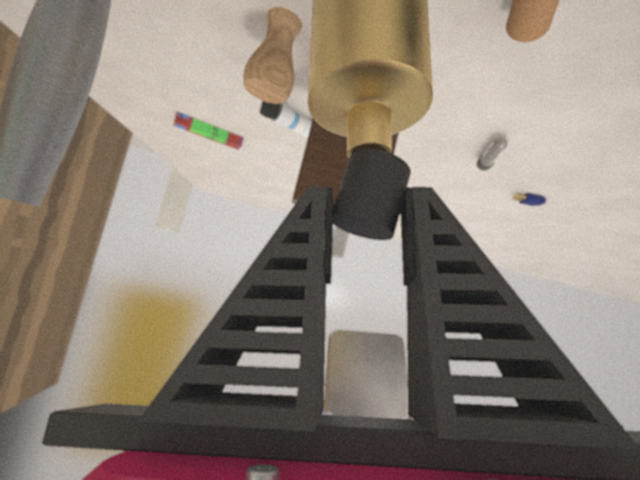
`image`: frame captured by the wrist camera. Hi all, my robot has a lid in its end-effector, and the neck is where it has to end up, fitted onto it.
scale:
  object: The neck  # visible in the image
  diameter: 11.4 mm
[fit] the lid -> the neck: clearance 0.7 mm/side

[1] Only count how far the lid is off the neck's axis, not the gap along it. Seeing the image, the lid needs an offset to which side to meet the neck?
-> The left

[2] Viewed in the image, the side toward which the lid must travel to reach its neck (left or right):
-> Left

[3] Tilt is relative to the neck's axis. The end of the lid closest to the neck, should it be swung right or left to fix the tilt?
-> It should be swung left.

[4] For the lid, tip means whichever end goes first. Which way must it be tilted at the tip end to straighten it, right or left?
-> left

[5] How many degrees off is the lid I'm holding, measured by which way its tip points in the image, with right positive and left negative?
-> 15°
